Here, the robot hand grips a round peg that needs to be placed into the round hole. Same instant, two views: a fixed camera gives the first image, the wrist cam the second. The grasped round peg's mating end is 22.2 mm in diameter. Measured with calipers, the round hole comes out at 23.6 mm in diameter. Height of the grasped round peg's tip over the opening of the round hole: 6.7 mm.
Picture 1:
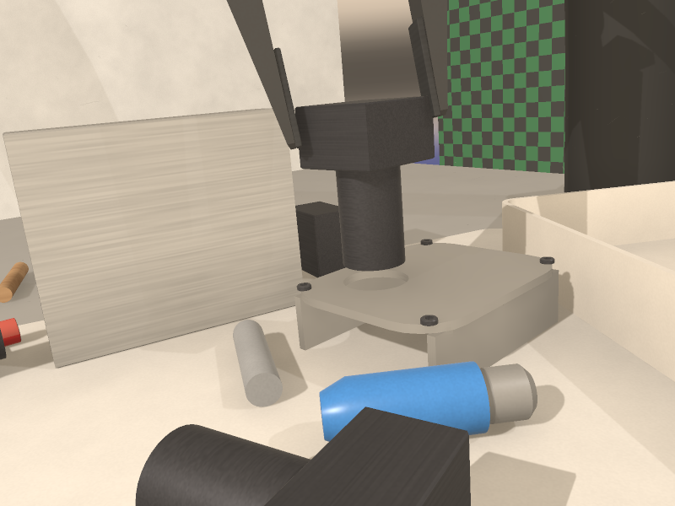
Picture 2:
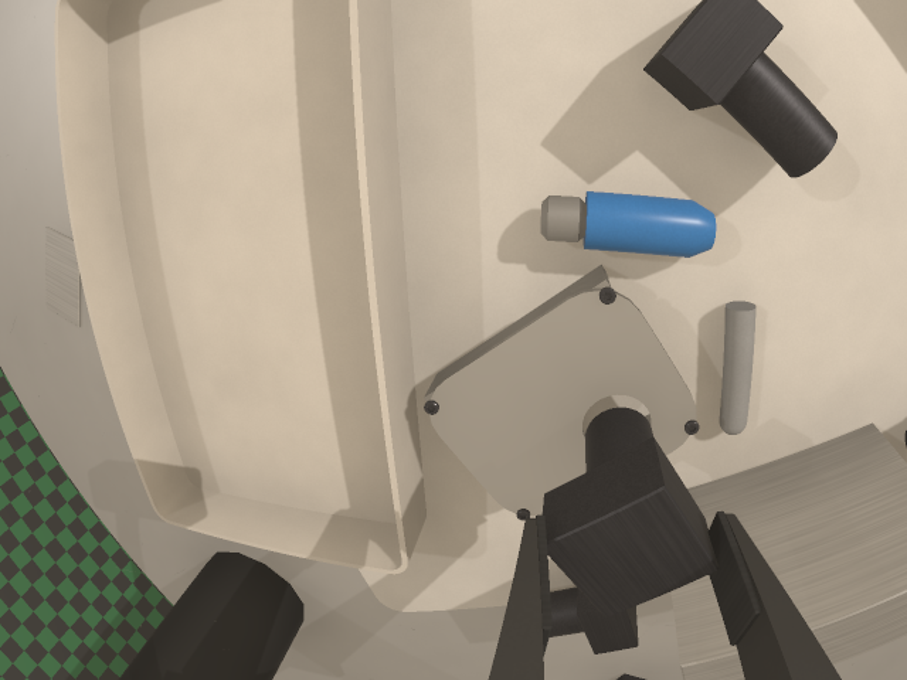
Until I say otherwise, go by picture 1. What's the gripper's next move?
It's lined up and straight, so push it straight in.
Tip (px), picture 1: x=374, y=261
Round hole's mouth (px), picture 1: x=375, y=279
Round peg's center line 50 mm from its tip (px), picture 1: x=364, y=119
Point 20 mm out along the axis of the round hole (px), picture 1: x=372, y=225
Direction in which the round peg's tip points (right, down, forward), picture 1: [0.08, 0.96, 0.26]
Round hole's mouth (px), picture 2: x=616, y=425
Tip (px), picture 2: x=618, y=437
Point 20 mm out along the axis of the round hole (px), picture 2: x=621, y=459
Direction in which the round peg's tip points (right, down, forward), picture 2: [0.20, -0.37, 0.91]
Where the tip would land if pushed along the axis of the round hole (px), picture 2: x=617, y=426
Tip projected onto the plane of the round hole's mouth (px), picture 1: x=375, y=279
